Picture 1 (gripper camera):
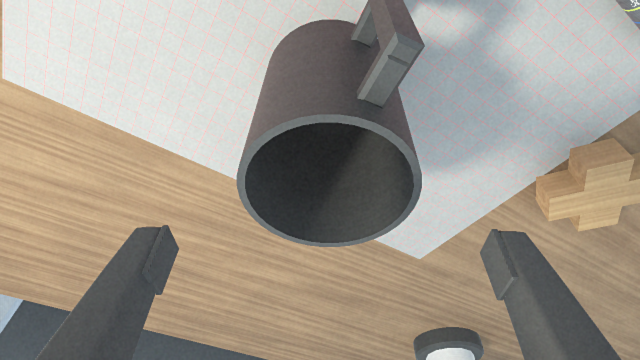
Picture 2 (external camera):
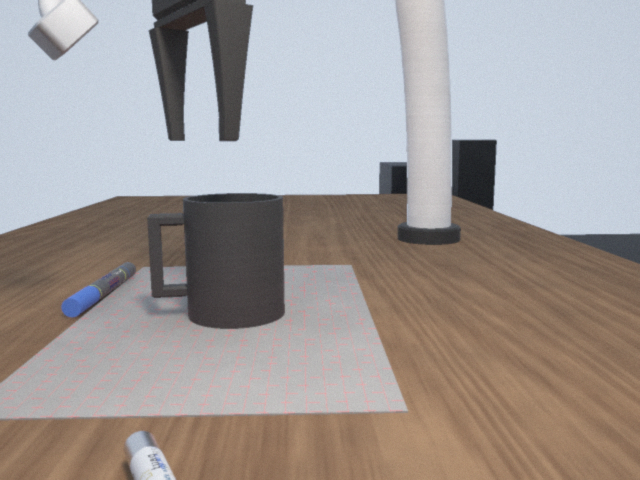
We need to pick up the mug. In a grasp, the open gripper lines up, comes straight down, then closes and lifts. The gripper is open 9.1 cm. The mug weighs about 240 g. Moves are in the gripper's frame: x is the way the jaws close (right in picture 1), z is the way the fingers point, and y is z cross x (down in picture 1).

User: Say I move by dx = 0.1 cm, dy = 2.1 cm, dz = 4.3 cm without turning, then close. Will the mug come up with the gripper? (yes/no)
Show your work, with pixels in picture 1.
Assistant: Open fingertips: (223, 185) and (438, 187)
Their height above the table: 10.0 cm
Way in: clear.
Between the pads: nothing. They close 0.2 cm short of it.
Answer: no
